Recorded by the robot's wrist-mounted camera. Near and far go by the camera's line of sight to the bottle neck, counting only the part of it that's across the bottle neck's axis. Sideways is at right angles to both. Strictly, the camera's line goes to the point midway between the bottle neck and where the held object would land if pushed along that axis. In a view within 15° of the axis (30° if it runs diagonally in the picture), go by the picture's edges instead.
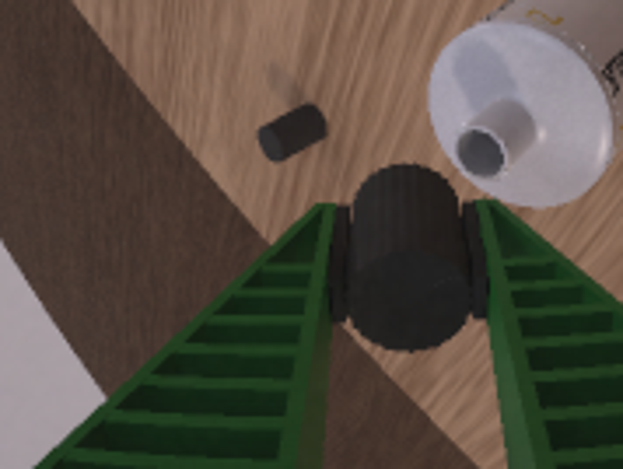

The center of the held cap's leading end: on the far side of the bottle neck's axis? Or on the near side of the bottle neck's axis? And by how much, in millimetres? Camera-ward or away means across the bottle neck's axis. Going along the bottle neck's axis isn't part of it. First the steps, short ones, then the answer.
Leading end at [405, 210], bottle neck at [479, 154]
Gap along the axis ≈ 20.6 mm
Pushed straight on, it lands at [464, 156]
Its miss has a component of 12.5 px to the far side
Scale that way ≈ 4.2 px/mm
Offset = 12.5 / 4.2 = 3.0 mm
Answer: 3.0 mm to the far side

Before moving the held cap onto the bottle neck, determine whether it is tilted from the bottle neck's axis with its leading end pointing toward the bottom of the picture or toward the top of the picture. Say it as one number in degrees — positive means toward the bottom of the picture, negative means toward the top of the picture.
-22

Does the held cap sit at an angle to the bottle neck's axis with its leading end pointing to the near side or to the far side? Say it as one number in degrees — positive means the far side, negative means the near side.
25

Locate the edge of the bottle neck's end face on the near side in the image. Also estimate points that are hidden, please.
[498, 136]

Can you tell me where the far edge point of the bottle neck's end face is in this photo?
[462, 170]
